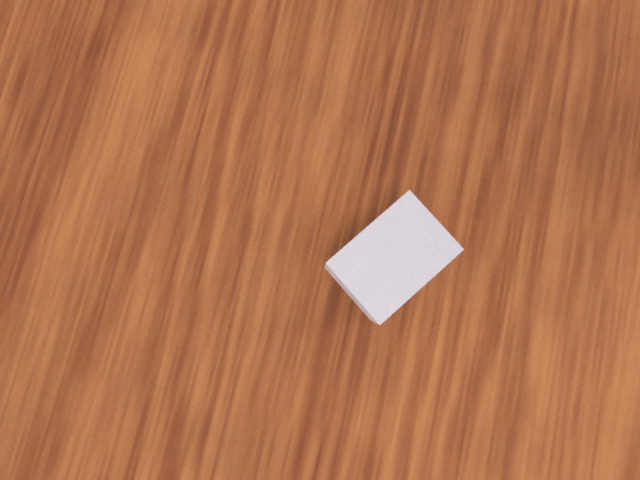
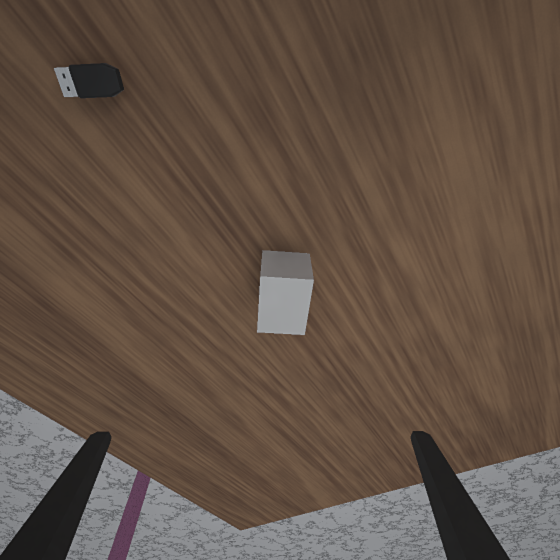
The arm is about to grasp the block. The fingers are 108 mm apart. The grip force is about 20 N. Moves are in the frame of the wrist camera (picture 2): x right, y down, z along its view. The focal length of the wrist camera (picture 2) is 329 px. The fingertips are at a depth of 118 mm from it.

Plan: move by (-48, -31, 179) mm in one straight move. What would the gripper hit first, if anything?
The block

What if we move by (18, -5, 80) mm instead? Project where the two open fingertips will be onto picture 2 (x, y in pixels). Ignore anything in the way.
(208, 363) and (388, 363)

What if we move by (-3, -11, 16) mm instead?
(123, 387) and (387, 387)
